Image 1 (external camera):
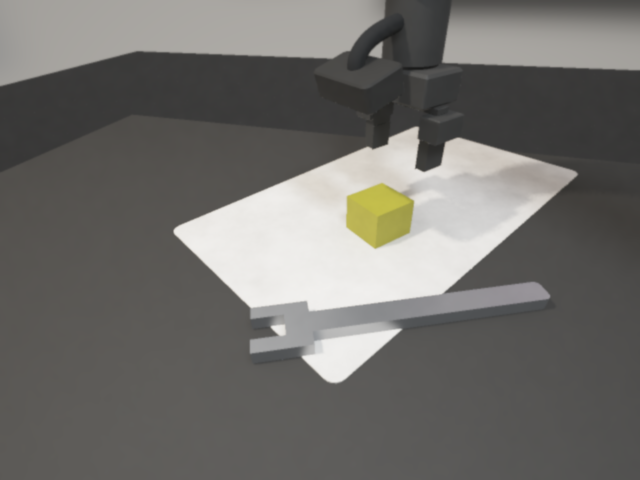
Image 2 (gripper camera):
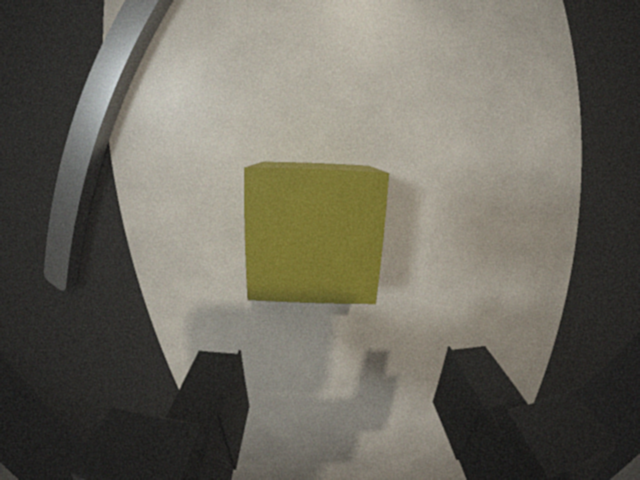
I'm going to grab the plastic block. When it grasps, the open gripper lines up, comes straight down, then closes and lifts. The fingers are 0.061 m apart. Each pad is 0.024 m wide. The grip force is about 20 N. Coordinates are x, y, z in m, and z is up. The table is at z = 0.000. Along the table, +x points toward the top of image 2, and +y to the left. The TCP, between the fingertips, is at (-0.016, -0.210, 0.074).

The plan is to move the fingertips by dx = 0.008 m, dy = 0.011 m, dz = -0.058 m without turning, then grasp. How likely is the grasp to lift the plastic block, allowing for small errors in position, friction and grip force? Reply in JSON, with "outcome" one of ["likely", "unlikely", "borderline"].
{"outcome": "likely"}
